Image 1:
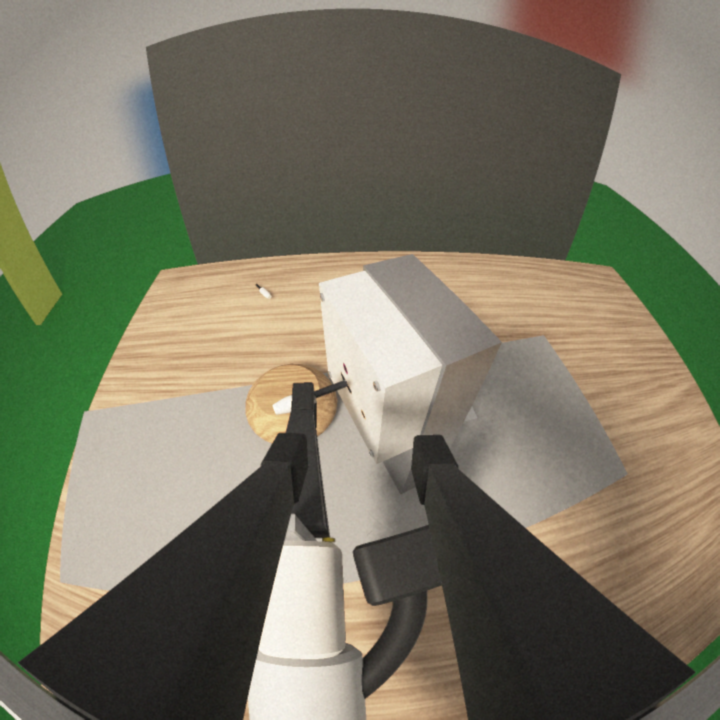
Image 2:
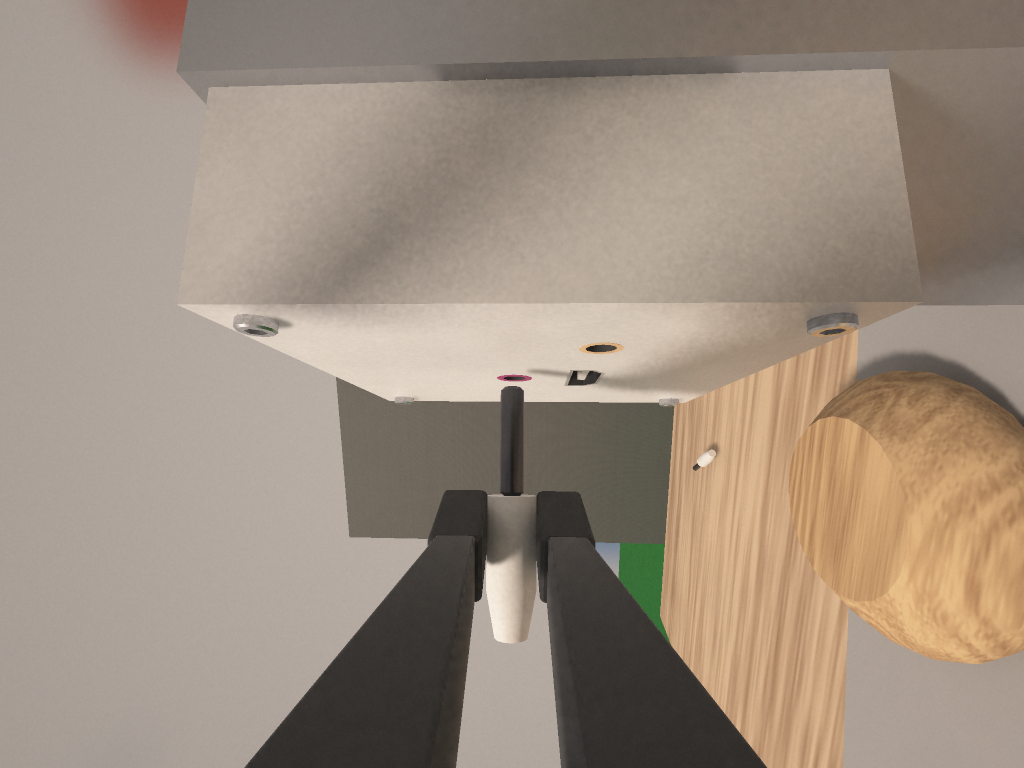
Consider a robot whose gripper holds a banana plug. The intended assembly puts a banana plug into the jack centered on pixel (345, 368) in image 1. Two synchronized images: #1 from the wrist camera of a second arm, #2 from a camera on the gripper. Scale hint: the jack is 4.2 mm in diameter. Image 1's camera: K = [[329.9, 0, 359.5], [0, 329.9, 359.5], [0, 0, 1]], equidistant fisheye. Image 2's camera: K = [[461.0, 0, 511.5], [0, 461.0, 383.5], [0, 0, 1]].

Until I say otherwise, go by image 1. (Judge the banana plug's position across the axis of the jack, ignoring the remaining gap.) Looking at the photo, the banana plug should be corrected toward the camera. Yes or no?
No
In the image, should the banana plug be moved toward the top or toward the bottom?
Top
